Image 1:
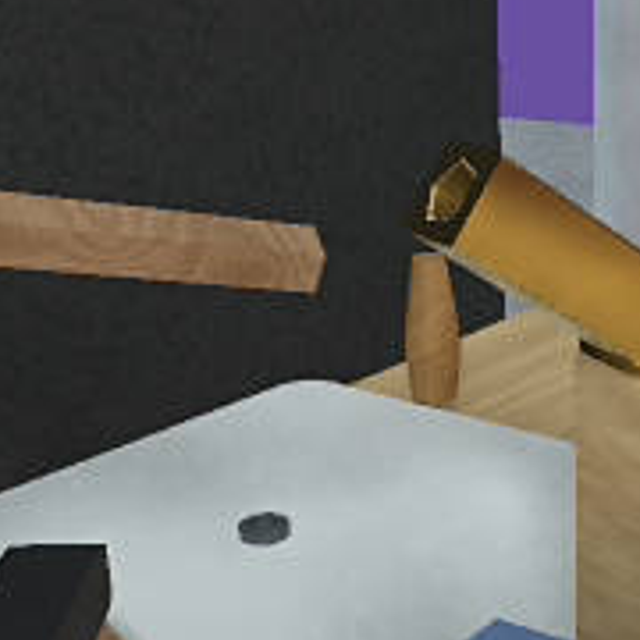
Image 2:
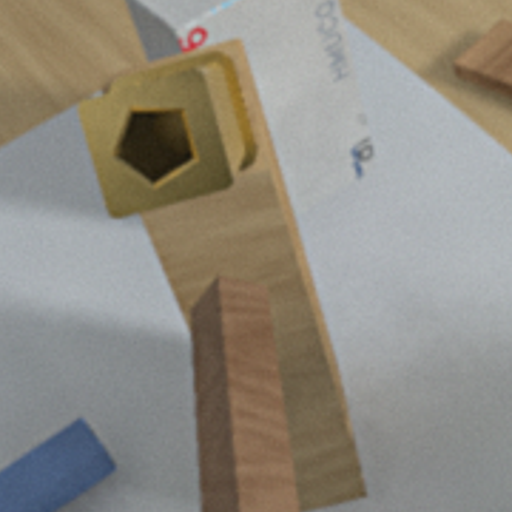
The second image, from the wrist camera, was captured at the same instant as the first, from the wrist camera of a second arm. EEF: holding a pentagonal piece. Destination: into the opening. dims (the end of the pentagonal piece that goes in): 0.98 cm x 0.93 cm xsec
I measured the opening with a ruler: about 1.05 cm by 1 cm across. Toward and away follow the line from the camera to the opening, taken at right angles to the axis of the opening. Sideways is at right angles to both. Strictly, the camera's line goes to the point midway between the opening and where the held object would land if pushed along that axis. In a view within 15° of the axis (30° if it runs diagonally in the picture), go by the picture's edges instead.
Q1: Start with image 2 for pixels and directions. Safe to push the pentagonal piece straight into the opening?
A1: No. Swing the pentagonal piece's tail end 5.3° left and 21.2° up in the image, pivoting on its tip. Twist it 14.6° counterclockwise, as seen from its tail end. Shift the pentagonal piece 10.8 mm left and 18.5 mm up in the image. Then slide it straight in.
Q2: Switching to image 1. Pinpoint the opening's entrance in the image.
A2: (450, 191)
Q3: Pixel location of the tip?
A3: (312, 261)
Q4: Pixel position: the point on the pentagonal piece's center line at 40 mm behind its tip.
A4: (34, 234)
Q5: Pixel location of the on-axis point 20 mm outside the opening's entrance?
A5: (352, 127)
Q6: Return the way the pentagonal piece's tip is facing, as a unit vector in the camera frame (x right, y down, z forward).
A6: [0.84, 0.05, 0.54]
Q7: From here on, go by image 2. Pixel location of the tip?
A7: (232, 306)
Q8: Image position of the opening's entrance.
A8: (155, 144)
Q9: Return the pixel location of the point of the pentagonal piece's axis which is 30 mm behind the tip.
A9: (248, 465)
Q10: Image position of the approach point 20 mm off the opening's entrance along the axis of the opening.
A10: (137, 158)
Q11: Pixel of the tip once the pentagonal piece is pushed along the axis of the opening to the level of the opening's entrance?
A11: (237, 278)
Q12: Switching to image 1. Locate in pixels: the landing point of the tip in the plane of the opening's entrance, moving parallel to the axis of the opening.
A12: (403, 313)
